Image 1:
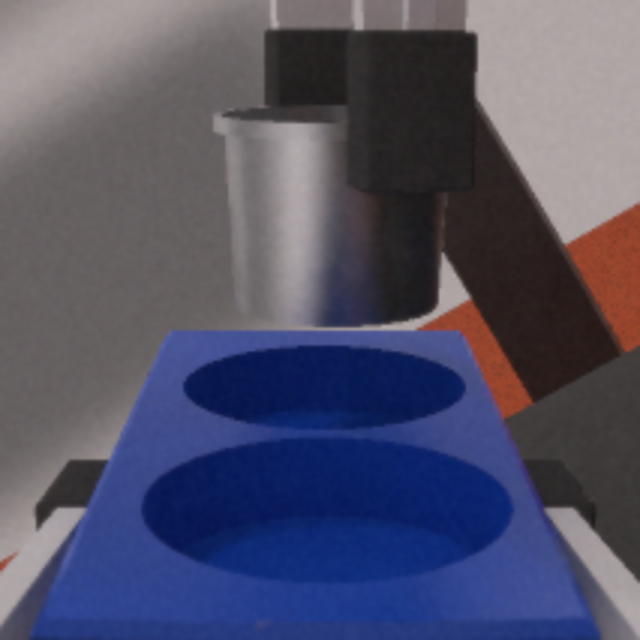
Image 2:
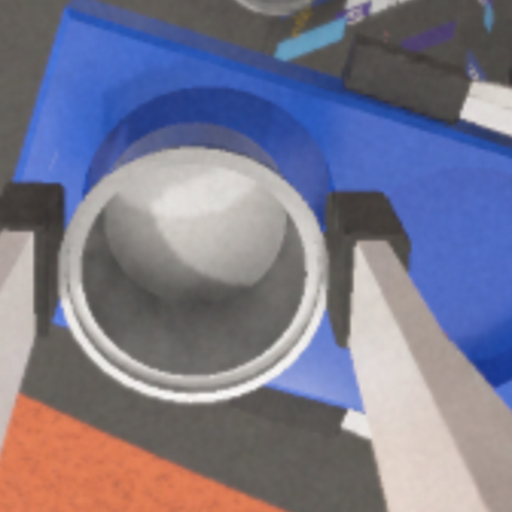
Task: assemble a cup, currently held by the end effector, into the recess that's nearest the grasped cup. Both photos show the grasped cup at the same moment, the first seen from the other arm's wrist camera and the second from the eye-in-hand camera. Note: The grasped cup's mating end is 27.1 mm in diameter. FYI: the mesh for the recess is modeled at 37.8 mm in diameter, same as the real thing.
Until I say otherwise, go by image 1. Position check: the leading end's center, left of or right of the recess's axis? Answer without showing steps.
Right
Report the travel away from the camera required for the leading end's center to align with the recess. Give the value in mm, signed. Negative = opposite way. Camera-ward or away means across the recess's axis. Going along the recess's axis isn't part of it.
-2.6
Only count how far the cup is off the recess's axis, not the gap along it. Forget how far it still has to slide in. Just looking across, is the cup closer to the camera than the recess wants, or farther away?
farther away
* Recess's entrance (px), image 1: (324, 382)
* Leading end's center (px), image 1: (336, 302)
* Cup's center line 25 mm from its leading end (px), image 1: (337, 114)
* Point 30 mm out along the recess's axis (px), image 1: (324, 158)
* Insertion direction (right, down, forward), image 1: [0.00, 0.97, 0.26]
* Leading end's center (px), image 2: (195, 217)
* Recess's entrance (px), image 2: (208, 211)
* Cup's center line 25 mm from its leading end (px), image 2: (193, 279)
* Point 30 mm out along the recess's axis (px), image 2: (209, 281)
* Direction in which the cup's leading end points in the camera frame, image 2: [0.00, -0.15, 0.99]
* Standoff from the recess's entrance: 10.5 mm
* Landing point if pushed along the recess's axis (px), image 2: (195, 196)
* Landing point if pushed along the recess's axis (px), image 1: (336, 377)
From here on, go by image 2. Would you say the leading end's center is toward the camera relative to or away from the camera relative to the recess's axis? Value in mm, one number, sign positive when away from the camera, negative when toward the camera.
-2.3
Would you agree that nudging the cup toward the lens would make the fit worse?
Yes
